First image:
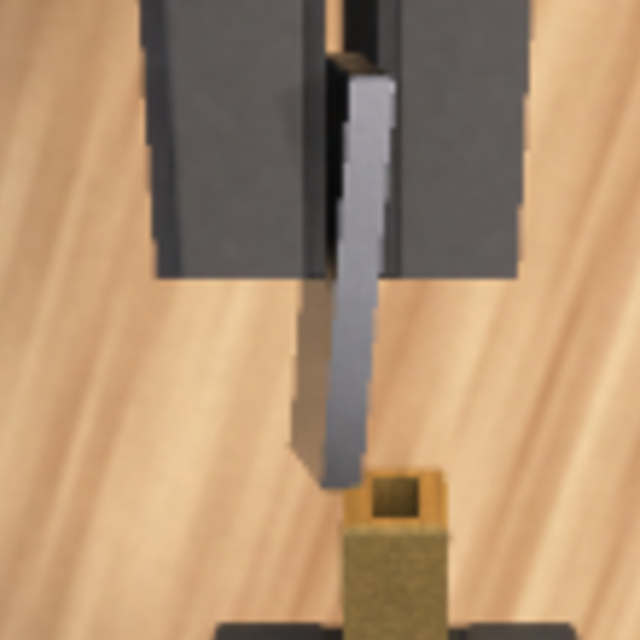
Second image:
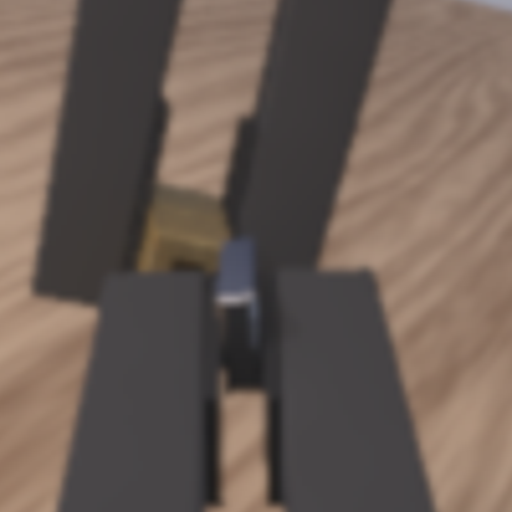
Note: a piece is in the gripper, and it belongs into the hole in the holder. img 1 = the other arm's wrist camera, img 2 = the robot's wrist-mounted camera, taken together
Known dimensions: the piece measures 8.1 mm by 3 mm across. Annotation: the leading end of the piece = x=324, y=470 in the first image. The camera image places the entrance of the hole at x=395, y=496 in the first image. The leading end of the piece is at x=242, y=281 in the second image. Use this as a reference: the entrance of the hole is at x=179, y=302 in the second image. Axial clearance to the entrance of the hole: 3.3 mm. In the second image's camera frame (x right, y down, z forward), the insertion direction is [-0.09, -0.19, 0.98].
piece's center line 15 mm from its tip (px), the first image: x=340, y=263

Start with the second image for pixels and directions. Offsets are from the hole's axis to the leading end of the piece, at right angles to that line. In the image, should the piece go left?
Yes

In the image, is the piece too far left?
No

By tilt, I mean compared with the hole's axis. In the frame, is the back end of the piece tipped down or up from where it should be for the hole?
up

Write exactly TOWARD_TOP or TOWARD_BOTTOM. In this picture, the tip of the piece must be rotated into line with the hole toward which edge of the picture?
TOWARD_TOP
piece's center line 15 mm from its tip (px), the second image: x=241, y=313
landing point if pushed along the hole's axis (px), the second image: x=239, y=273

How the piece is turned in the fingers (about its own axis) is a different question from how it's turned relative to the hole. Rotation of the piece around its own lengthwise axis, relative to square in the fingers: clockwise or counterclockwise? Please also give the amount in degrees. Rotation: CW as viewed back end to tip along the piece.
4 deg counterclockwise

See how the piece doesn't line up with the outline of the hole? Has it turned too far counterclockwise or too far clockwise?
counterclockwise

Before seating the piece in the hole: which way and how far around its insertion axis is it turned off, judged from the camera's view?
counterclockwise 18°
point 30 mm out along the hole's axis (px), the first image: x=395, y=78

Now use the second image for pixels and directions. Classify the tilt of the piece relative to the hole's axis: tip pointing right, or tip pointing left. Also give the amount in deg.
4 deg right

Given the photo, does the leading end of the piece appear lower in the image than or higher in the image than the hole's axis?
higher

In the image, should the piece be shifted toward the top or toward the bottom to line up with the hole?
Toward the bottom
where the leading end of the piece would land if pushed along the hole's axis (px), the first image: x=325, y=515
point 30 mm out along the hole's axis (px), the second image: x=193, y=389
